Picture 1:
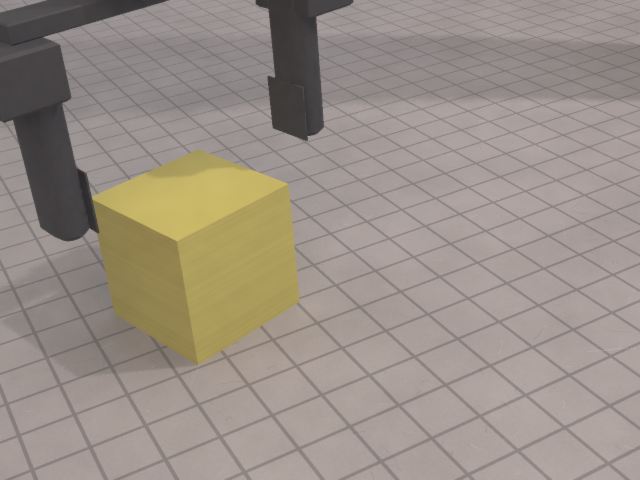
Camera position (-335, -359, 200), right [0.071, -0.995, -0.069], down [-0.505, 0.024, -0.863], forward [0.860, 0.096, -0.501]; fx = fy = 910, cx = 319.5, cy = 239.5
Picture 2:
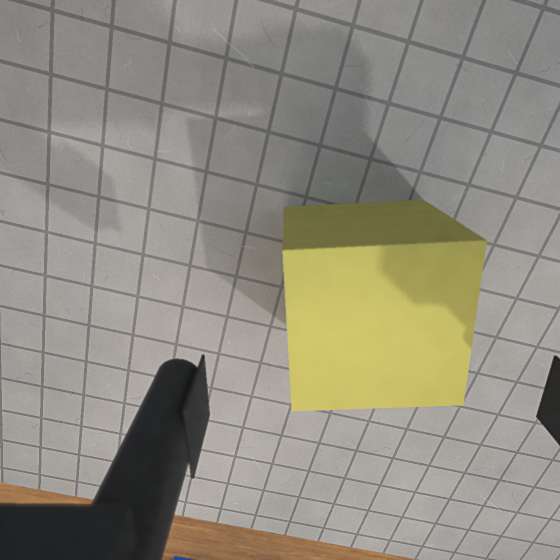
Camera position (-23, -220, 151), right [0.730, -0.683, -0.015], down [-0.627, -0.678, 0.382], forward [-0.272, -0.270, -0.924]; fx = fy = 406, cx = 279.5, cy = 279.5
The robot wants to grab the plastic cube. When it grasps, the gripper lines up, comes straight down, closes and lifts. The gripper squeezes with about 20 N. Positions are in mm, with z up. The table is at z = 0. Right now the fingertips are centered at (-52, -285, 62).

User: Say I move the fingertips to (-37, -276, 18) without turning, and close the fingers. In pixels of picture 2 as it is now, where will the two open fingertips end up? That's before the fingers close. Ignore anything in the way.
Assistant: (240, 269) and (495, 269)

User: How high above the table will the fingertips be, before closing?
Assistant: 18 mm

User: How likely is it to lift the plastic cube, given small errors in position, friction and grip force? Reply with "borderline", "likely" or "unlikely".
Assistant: likely

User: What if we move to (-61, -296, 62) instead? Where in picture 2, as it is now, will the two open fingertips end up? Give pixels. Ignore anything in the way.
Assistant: (215, 428) and (535, 429)
